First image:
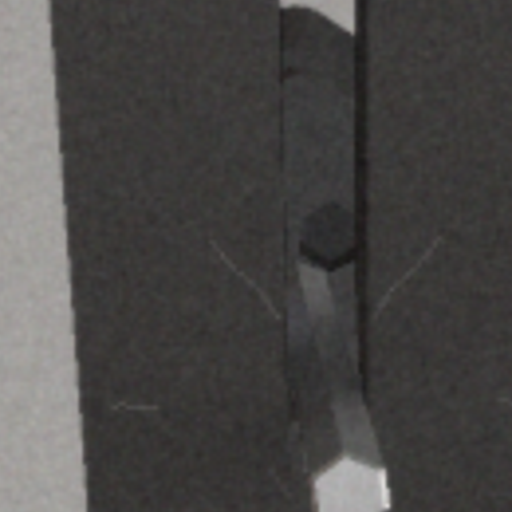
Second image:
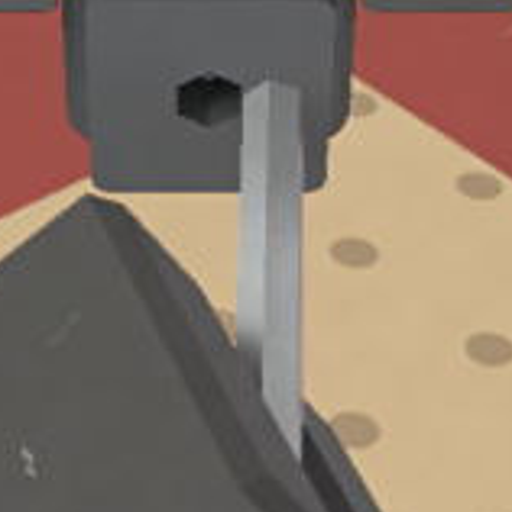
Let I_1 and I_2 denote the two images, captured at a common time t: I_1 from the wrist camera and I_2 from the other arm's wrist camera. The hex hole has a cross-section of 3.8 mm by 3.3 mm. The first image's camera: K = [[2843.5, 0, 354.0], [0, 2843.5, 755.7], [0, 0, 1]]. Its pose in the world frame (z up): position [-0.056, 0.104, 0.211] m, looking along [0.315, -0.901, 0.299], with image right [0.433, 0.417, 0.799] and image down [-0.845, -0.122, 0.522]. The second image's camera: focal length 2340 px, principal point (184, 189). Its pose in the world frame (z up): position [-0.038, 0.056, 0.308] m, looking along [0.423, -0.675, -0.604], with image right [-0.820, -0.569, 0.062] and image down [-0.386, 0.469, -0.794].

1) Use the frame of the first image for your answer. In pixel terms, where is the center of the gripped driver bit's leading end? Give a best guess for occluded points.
(299, 290)
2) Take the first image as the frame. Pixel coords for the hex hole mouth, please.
(331, 237)
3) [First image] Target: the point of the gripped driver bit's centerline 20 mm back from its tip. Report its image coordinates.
(316, 360)
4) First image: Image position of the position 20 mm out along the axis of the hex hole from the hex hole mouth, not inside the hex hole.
(336, 309)
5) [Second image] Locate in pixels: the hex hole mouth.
(209, 100)
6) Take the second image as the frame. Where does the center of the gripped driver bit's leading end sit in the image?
(273, 101)
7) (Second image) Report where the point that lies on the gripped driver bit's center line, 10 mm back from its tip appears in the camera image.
(271, 234)
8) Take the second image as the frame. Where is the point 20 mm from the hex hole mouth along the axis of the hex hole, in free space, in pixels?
(213, 391)
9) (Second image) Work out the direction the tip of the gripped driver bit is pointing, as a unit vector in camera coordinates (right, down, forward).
[0.04, -0.66, 0.75]
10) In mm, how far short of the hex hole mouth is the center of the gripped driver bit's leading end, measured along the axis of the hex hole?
0 mm
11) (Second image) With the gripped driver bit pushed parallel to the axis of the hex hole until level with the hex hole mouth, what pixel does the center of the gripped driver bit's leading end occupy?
(273, 99)
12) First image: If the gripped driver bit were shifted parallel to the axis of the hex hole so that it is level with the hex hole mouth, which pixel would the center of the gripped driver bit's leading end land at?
(299, 289)
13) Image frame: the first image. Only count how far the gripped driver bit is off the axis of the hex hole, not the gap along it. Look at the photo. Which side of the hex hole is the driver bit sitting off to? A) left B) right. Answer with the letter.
A
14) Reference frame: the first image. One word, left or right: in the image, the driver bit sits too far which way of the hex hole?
left
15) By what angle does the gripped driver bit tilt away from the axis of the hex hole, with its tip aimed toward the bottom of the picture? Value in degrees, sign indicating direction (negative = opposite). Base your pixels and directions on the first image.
1
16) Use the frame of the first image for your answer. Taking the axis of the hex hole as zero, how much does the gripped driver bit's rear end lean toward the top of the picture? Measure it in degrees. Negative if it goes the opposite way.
1
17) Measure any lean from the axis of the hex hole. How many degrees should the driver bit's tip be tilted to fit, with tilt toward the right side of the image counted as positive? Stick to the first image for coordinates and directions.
2°
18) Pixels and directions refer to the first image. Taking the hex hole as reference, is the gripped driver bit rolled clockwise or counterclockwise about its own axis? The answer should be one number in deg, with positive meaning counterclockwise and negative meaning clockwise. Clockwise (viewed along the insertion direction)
10
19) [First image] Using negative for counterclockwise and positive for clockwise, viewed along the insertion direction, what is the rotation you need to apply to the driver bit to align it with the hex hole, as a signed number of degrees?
+10°
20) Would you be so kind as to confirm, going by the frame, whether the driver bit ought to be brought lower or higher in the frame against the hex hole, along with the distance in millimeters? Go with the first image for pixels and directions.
Higher, 3 mm
